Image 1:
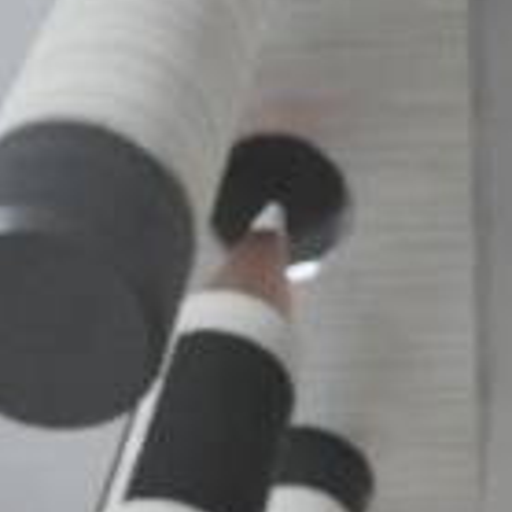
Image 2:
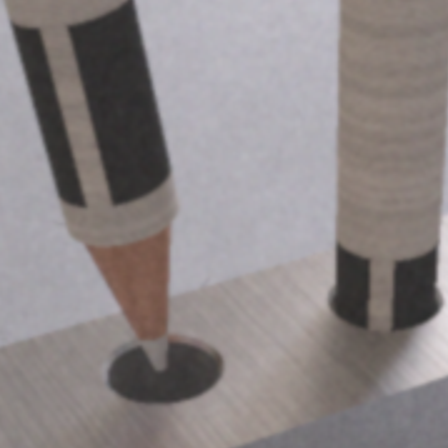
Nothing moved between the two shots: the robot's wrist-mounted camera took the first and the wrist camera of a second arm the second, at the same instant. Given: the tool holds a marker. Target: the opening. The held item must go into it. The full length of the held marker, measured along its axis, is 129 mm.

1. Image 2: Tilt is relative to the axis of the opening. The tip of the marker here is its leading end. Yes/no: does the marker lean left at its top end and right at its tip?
yes
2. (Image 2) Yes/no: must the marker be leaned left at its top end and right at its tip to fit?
no
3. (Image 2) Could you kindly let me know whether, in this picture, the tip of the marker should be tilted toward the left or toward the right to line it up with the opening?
The tip should be tilted toward the left.
